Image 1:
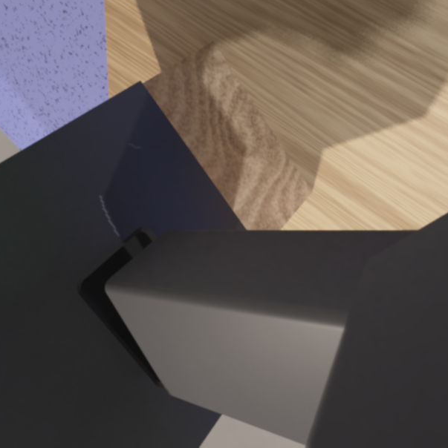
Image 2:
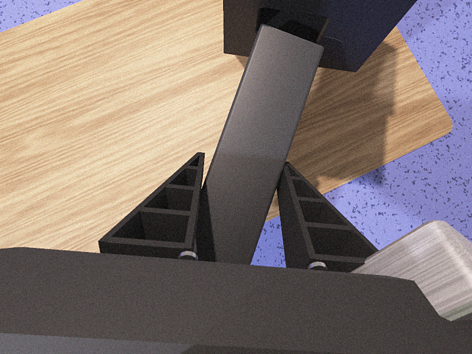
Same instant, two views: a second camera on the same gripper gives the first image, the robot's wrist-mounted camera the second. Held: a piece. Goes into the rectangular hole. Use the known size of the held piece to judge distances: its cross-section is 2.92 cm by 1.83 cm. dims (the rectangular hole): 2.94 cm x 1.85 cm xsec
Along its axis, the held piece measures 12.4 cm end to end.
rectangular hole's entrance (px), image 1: (153, 305)
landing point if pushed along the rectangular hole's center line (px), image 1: (149, 309)
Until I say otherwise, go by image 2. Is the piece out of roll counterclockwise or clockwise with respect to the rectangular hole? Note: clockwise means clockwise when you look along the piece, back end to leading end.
clockwise
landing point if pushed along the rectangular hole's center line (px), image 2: (290, 24)
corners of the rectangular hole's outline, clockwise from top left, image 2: (260, 8), (328, 18), (316, 42), (256, 33)
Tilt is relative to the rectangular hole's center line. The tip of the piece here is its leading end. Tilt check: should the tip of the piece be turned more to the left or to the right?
left
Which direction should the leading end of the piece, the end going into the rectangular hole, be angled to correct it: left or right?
left
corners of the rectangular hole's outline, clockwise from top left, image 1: (78, 285), (144, 228), (216, 321), (163, 386)
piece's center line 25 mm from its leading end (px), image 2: (270, 96)
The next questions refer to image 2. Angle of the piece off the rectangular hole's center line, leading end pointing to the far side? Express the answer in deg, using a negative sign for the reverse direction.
-3.5
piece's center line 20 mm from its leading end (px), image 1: (242, 324)
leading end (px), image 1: (170, 311)
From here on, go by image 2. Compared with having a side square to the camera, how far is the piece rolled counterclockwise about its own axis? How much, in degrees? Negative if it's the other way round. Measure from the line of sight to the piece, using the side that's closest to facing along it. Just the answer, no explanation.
-4.0
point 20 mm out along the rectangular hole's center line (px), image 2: (285, 66)
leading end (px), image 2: (288, 44)
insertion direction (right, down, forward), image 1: [-0.62, 0.22, 0.75]
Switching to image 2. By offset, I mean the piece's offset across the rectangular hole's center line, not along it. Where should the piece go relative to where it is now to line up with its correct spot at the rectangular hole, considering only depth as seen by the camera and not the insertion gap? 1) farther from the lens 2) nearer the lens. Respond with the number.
1
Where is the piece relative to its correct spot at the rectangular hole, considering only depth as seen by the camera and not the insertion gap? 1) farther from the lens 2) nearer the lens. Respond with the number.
2
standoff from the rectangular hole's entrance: 10.0 mm
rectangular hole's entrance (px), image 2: (290, 26)
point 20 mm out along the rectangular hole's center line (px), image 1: (200, 307)
